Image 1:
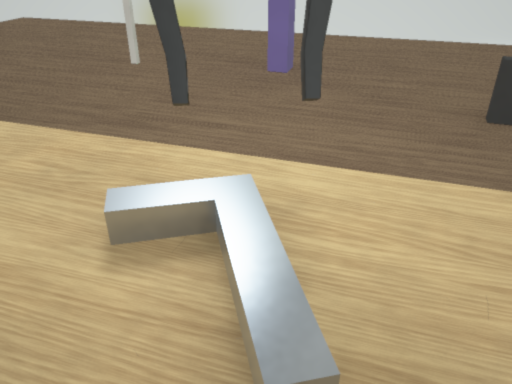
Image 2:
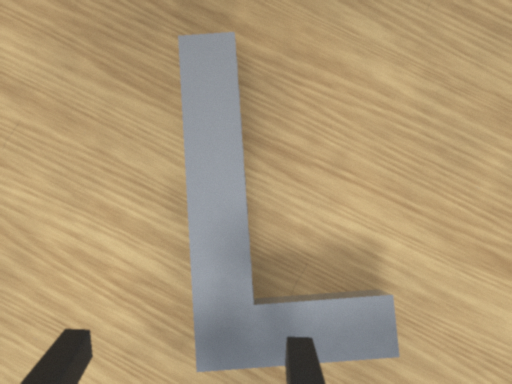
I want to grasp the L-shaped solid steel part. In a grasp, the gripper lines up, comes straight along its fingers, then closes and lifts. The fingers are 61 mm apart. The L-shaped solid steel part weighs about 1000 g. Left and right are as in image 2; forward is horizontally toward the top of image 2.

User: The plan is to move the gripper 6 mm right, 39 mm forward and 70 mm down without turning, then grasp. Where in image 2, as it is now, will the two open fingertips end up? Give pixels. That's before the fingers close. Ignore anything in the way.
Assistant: (160, 225) and (287, 230)

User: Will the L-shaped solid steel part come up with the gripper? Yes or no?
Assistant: Yes

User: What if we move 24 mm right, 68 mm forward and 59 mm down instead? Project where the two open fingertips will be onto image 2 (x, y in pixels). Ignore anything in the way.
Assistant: (195, 163) and (327, 168)

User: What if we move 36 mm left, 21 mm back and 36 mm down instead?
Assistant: (30, 378) and (187, 383)

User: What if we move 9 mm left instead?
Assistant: (64, 343) and (258, 350)
